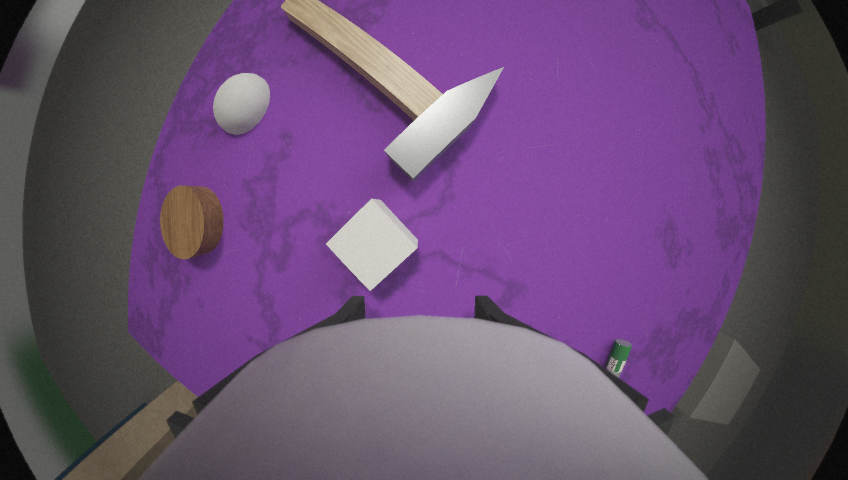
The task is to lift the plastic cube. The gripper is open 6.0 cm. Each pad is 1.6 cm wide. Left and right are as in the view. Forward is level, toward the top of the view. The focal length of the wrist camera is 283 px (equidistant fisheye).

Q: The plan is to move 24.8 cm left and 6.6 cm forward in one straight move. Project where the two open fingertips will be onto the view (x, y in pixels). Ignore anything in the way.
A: [109, 209] and [139, 205]

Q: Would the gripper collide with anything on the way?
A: No.

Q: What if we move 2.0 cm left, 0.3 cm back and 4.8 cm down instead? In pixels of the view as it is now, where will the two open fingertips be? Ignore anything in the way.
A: [350, 288] and [433, 289]

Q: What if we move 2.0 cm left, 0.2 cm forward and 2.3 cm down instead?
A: [341, 293] and [436, 294]

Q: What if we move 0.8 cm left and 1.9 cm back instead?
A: [354, 339] and [459, 340]

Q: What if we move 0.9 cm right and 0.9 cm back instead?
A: [382, 324] and [489, 323]
